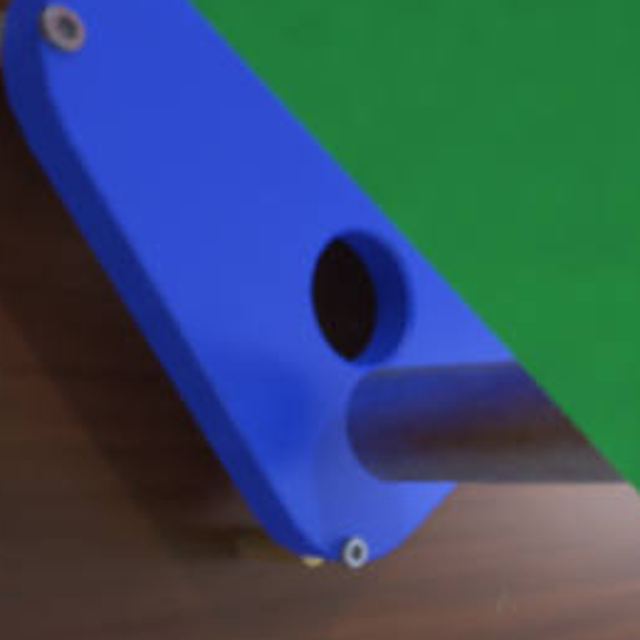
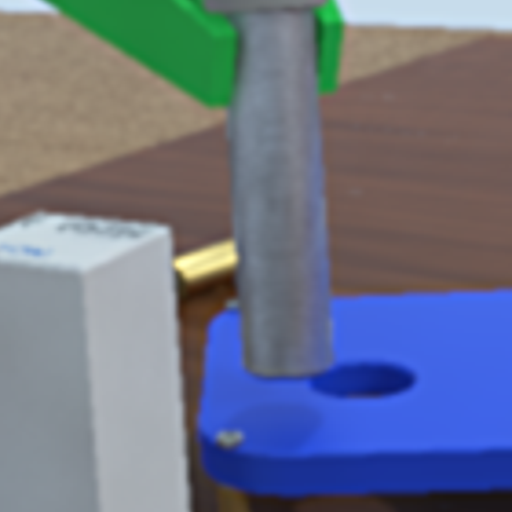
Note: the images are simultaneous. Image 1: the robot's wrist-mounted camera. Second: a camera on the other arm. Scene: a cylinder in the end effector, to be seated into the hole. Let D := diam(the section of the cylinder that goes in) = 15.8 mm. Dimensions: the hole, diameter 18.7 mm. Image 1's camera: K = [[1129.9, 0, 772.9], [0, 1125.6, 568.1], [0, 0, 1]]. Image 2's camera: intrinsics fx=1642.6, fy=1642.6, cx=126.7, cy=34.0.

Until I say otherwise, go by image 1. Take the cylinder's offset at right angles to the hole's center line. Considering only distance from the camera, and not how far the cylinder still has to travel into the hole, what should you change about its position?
Move it farther from the camera
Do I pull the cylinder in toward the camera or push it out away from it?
Push it out away from the camera, 4.8 mm.
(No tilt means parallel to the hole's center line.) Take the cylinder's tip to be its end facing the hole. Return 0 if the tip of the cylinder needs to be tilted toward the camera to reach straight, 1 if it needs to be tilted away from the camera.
0
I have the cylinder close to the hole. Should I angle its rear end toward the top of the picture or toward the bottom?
Bottom
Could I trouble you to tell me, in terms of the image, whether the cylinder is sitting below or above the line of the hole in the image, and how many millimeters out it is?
Below, 17.2 mm
